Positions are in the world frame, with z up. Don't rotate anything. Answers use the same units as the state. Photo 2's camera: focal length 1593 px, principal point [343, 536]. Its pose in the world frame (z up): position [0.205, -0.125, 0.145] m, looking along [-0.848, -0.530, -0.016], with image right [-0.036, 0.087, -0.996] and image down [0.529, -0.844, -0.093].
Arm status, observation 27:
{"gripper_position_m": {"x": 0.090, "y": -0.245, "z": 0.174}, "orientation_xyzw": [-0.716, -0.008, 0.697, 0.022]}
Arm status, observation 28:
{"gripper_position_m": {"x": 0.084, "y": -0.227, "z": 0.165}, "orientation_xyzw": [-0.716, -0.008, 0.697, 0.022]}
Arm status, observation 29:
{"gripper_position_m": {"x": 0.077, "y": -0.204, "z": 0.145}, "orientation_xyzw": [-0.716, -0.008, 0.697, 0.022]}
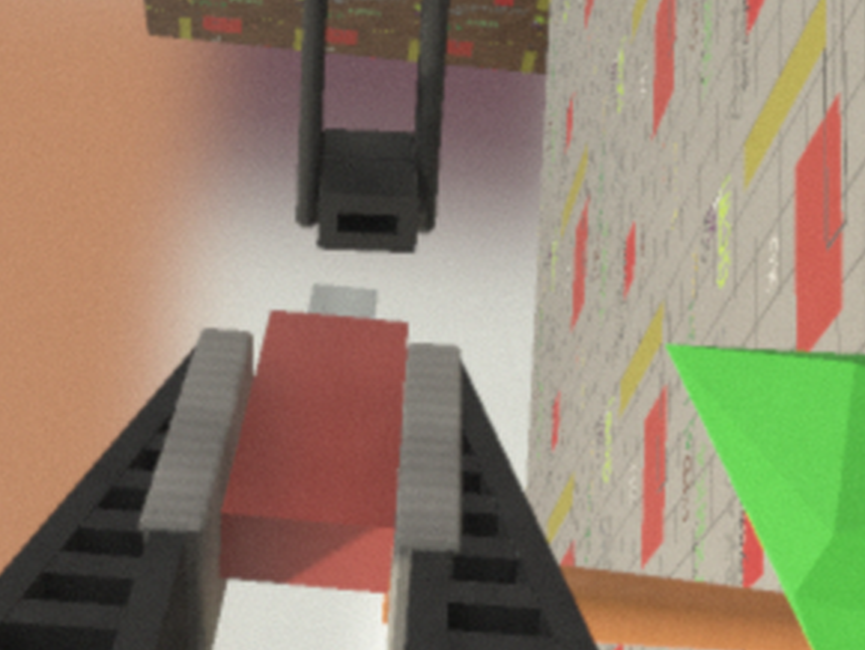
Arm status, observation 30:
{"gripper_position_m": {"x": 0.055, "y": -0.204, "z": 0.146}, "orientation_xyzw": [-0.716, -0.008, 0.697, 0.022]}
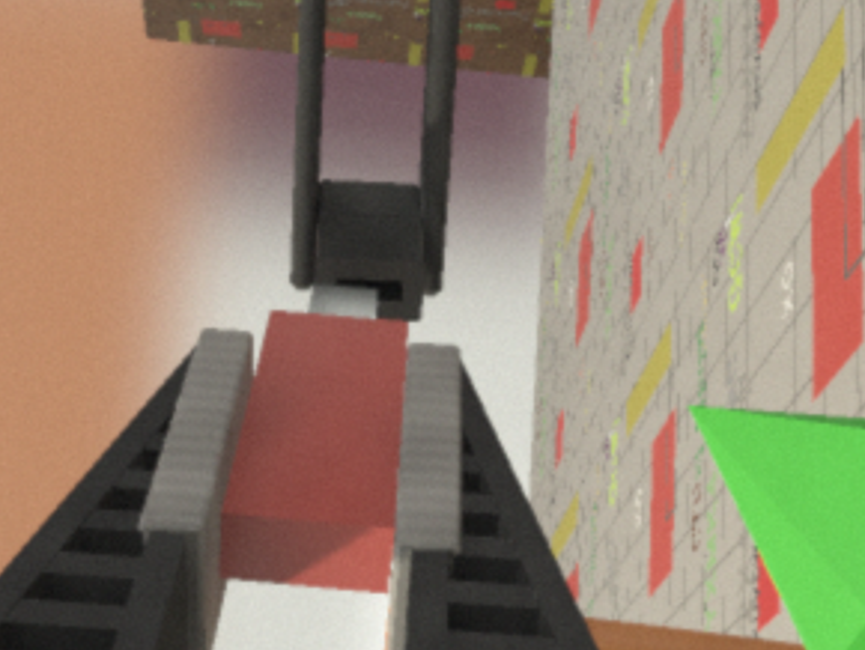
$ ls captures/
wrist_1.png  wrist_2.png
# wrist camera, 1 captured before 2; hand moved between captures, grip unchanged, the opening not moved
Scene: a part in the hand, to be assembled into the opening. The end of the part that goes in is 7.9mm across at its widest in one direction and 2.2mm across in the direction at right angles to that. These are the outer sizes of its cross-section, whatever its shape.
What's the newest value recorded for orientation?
[-0.716, -0.008, 0.697, 0.022]

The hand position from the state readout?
{"x": 0.055, "y": -0.204, "z": 0.146}

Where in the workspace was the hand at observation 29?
{"x": 0.077, "y": -0.204, "z": 0.145}
